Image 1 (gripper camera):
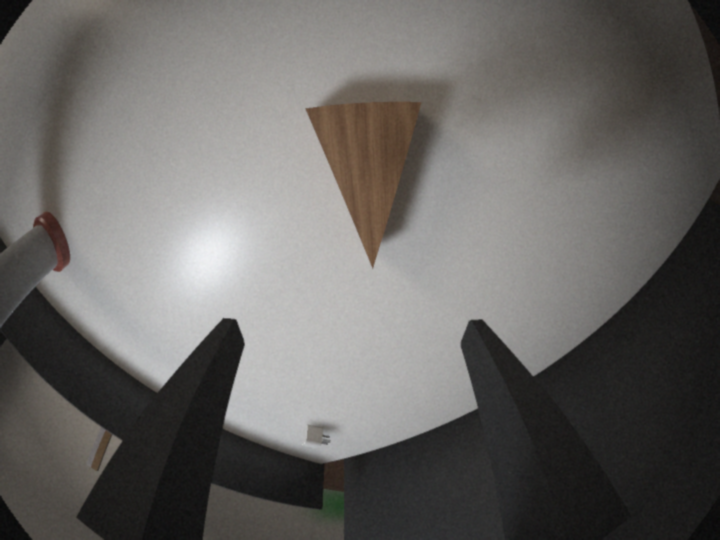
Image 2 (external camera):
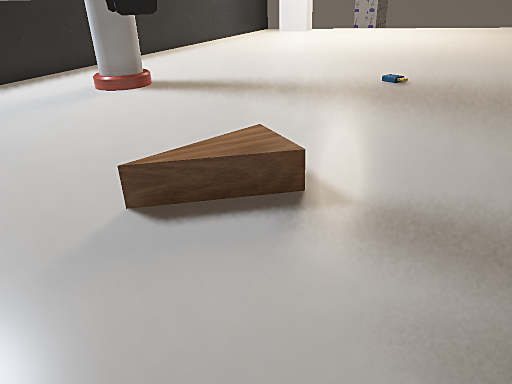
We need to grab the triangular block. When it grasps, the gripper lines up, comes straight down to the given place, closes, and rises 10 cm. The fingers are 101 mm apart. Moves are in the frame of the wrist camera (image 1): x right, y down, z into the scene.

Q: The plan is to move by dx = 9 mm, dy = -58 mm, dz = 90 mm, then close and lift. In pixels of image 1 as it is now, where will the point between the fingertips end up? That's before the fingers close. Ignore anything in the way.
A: (367, 229)

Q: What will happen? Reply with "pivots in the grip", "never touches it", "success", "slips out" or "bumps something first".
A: success
